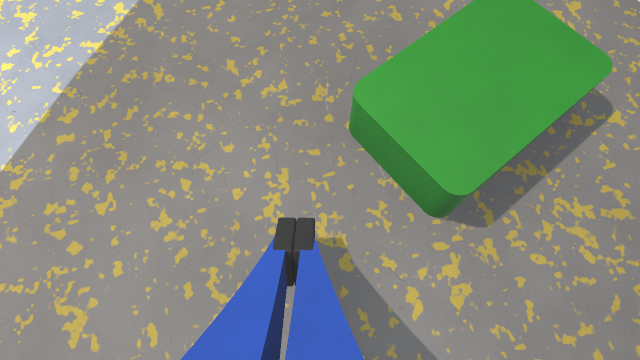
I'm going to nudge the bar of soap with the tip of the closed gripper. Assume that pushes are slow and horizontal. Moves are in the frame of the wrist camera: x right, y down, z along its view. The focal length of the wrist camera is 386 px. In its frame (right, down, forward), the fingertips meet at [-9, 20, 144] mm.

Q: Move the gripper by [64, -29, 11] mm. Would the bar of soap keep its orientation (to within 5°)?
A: No.
